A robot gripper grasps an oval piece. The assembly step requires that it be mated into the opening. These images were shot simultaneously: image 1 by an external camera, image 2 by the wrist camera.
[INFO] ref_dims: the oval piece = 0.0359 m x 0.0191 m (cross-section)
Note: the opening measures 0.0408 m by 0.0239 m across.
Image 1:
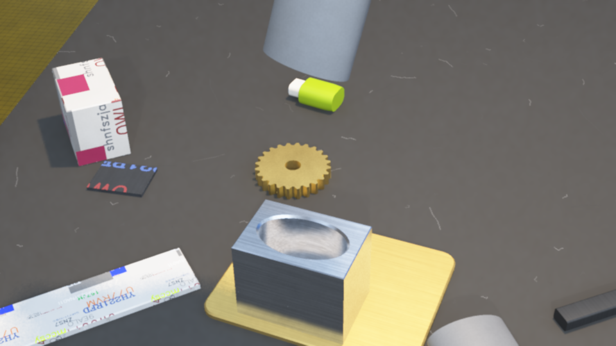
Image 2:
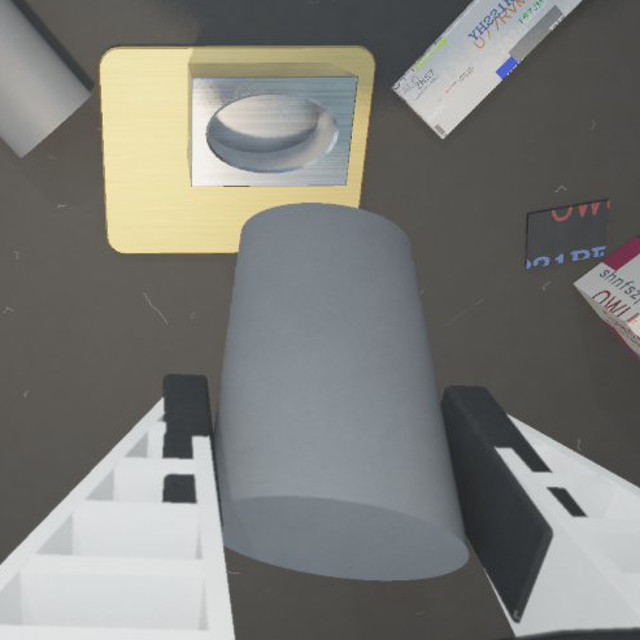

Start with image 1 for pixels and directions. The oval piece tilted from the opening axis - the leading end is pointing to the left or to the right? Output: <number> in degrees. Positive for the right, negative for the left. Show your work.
Leading end at [305, 63]
20 mm back along its center line: [318, 14]
If it were straight, that would be at [304, 16]
The difference has a component of 13.9 px to the right
At about 2.73 px/mm, that's 13.9 / 2.73 = 5.1 mm
Its rear end leans asin(5.1 / 20) = 15° that way, so its leading end points to the left
Answer: -15
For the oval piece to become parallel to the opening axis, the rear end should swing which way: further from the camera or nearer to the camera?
nearer
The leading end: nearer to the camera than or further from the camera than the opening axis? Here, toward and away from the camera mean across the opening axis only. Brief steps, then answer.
Image 1: leading end at [305, 63], opening at [302, 236]
Image 2: leading end at [324, 241], opening at [272, 133]
Let g be the gap along the axis, d the offset away from image 1's camera, and s the offset to the right in image 1
s ≈ 2.9 mm
In image 1 it looks 65.3 mm out along the axis: 0.74 g + 0.67 d = 65.3
In image 2 it looks 25.0 mm out along the axis: 0.25 g + 0.94 d - 0.24 s = 25.0
Solving: g = 83.6 mm, d = 5.1 mm
Answer: further
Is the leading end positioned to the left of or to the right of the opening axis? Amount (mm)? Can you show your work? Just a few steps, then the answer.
Leading end at [305, 63], opening at [302, 236]
Gap along the axis ≈ 83.4 mm
Pushed straight in, it lands at [308, 227]
Its miss has a component of 6.6 px to the right
Scale that way ≈ 2.29 px/mm
Offset = 6.6 / 2.29 = 2.9 mm
Answer: right, 2.9 mm
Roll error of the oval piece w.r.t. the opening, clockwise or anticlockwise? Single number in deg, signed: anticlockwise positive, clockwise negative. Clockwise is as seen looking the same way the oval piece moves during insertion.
-3
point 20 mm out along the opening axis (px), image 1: [301, 201]
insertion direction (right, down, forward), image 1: [0.02, 0.79, 0.62]
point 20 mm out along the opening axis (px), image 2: [281, 147]
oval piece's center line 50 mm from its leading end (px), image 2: [329, 422]
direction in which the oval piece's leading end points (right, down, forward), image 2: [0.15, -0.65, 0.75]
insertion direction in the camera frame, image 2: [-0.01, -0.43, 0.90]
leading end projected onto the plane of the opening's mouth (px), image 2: [269, 153]
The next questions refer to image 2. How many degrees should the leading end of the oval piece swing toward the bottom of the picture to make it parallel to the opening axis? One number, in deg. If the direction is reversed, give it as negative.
15
